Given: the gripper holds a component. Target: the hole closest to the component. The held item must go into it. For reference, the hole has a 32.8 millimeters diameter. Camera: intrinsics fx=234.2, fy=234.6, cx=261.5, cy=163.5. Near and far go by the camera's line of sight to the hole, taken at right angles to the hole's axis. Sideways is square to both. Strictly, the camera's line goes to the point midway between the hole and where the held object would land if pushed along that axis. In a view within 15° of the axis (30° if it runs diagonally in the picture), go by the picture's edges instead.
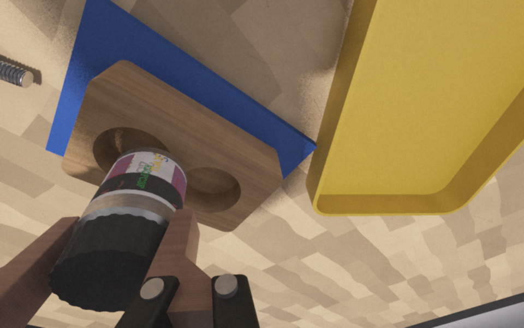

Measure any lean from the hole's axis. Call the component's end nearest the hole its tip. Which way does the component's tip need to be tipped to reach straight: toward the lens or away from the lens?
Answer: Toward the lens, by 7°.
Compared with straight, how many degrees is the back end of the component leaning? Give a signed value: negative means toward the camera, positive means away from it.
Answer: -7°
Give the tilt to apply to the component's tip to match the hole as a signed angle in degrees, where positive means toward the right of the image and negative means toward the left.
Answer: +2°
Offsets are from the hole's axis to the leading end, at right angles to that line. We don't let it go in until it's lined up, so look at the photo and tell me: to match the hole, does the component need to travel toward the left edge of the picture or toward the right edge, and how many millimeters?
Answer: Toward the left edge, 9.1 mm
